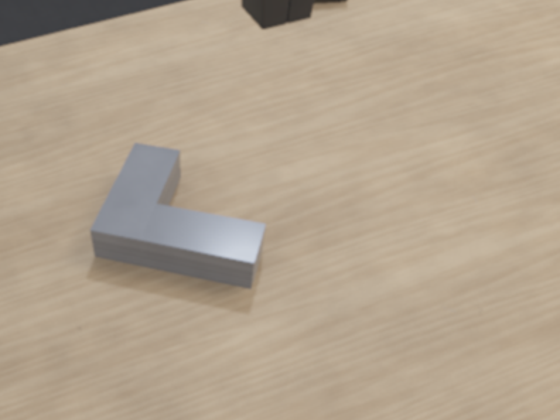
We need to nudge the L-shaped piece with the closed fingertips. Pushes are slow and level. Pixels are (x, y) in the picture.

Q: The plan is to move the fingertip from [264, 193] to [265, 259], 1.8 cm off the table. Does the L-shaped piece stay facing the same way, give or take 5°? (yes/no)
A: no
